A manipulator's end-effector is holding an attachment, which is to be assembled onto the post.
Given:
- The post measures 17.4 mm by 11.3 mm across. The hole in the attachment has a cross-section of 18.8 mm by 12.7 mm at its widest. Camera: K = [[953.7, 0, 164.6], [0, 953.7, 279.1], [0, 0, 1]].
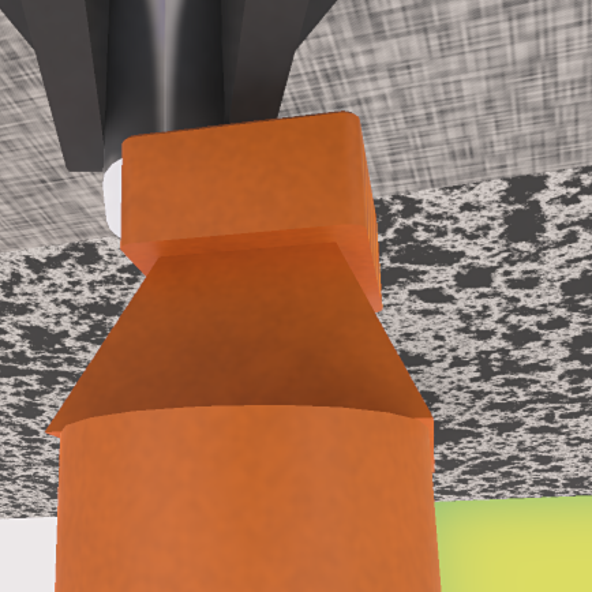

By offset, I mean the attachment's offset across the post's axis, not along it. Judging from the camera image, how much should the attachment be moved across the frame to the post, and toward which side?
8.7 mm toward the left

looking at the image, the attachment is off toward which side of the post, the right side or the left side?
the right side

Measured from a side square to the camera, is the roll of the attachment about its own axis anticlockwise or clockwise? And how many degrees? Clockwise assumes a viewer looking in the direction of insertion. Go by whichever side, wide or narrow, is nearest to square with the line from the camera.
9.0 degrees anticlockwise

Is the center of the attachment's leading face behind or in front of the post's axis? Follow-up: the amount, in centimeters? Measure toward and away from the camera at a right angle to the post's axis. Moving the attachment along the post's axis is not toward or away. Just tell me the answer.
0.67 cm in front

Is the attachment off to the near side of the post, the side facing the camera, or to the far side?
near

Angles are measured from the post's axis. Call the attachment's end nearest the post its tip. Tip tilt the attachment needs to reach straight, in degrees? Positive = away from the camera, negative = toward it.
+10.0°

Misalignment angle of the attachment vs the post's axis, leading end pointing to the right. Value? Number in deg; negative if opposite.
0.7

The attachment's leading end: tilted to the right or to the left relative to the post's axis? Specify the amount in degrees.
0.7 degrees right

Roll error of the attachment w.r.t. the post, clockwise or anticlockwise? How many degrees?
15.2 degrees anticlockwise

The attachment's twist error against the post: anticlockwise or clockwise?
The twist error is anticlockwise.

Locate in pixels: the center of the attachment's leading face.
(261, 183)

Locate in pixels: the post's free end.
(165, 202)

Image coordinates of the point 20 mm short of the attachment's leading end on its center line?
(268, 416)

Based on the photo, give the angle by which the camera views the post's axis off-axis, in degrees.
58.0

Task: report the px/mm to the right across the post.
10.7

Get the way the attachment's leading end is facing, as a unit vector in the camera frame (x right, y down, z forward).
[0.00, -0.95, 0.30]

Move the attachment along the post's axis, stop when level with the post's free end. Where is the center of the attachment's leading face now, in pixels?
(260, 159)

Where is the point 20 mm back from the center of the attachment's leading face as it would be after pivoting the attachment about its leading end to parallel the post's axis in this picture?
(273, 405)

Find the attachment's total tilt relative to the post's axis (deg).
10.1

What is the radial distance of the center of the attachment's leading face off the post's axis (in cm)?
1.09
